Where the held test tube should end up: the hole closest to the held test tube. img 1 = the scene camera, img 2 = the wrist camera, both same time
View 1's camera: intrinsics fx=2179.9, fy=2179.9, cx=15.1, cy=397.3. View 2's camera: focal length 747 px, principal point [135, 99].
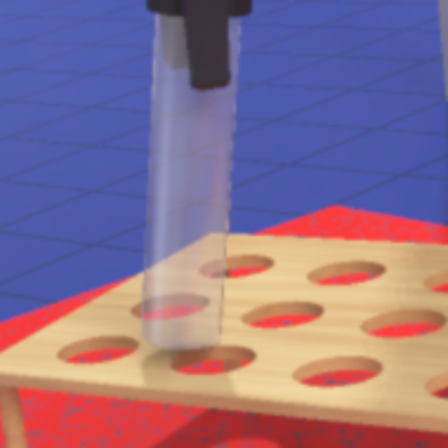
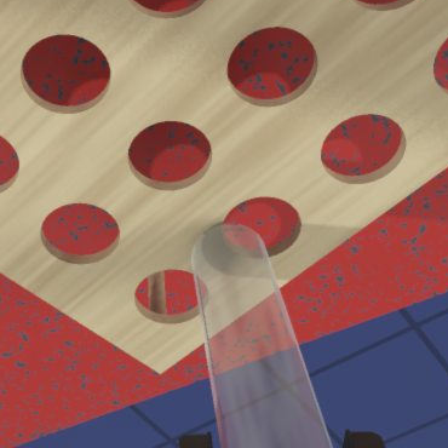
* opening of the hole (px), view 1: [213, 360]
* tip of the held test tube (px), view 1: [180, 341]
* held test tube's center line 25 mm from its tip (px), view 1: [186, 233]
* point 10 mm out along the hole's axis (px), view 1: [208, 317]
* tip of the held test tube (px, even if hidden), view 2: [228, 253]
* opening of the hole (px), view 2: [261, 228]
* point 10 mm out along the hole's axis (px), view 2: [268, 256]
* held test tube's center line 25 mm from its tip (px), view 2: [243, 317]
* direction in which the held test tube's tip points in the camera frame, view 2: [-0.02, -0.35, 0.94]
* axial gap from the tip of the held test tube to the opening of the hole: 0.3 cm
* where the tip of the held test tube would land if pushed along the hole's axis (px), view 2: [226, 245]
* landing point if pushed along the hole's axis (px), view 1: [182, 353]
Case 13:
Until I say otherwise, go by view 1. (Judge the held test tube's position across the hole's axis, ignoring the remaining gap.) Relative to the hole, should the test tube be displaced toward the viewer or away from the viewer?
Toward the viewer
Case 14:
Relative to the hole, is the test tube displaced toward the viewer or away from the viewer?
Away from the viewer
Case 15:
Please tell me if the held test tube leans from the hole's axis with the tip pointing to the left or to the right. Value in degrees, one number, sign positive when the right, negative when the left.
-10
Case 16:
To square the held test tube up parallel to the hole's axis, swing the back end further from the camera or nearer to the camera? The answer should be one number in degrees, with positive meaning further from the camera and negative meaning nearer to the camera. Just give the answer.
-1
